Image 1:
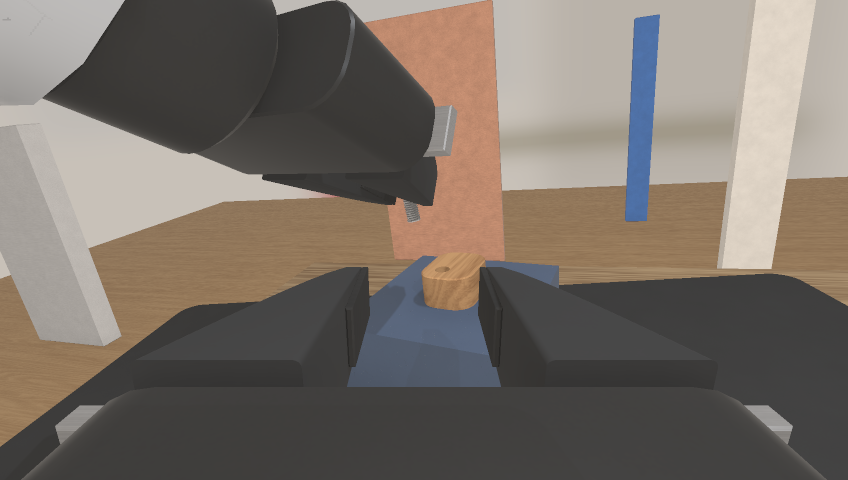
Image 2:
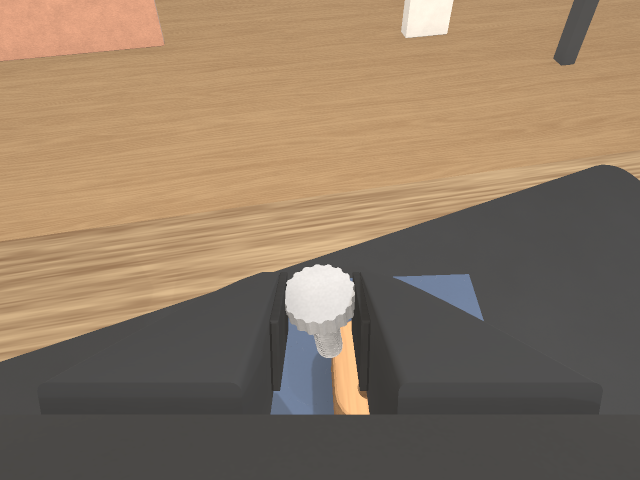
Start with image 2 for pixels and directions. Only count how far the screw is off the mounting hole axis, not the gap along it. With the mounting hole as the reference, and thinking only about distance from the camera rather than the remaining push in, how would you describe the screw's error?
Closer to the camera than the target

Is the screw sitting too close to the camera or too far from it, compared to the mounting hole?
Too close

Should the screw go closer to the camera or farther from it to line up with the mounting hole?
Farther

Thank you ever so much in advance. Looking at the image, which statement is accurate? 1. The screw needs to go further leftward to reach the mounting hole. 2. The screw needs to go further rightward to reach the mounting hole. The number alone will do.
2

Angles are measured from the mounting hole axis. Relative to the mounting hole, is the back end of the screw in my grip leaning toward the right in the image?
No

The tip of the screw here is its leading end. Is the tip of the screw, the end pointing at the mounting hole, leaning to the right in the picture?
Yes

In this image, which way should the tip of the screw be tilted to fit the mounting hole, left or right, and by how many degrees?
Left, 7 degrees
